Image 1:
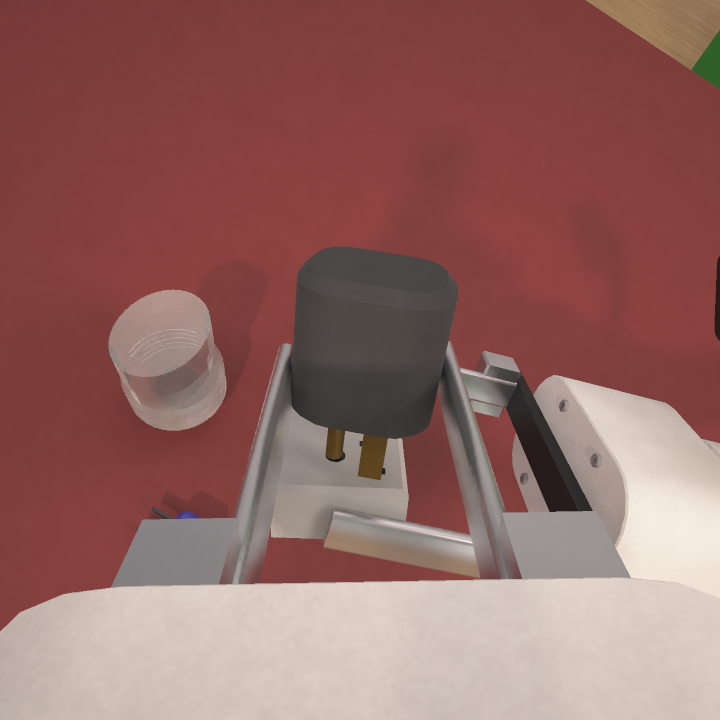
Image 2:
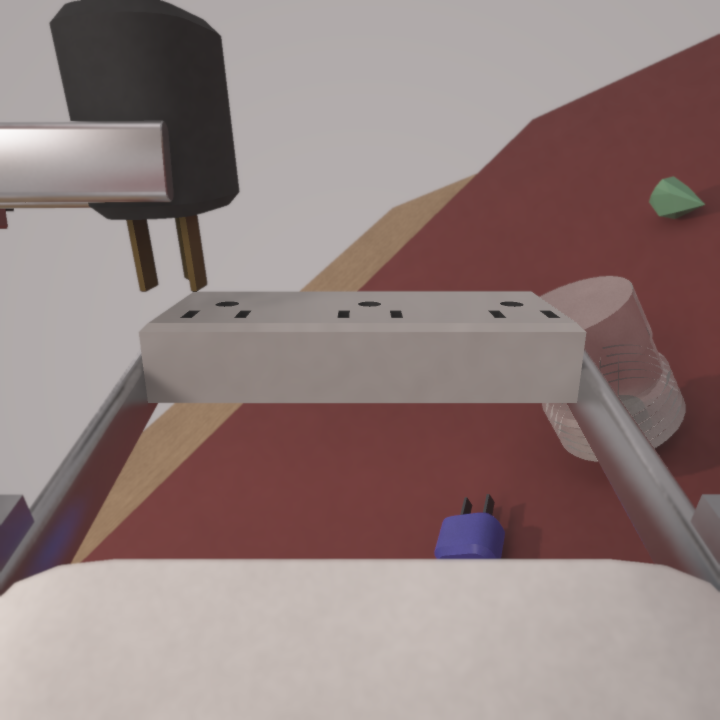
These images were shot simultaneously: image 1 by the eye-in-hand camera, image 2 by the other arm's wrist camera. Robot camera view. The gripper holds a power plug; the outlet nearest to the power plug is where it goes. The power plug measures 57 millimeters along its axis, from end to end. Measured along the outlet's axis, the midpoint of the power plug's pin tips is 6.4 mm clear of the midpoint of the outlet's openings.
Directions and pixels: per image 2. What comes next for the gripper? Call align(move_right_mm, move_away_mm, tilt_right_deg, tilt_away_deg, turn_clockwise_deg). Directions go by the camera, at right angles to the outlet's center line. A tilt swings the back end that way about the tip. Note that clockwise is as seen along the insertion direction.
align(8.5, -3.0, 3, 2, -8)
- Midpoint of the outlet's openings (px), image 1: [355, 456]
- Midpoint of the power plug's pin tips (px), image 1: [354, 458]
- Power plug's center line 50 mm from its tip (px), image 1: [376, 297]
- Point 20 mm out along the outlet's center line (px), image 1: [358, 400]
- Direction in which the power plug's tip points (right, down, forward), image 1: [-0.11, 0.85, 0.51]
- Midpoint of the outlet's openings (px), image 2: [221, 309]
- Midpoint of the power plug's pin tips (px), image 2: [184, 283]
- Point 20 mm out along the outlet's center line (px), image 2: [215, 227]
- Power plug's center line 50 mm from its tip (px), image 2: [146, 55]
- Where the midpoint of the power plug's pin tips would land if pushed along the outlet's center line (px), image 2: [186, 308]
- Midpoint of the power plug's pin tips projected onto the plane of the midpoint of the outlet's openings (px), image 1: [353, 476]
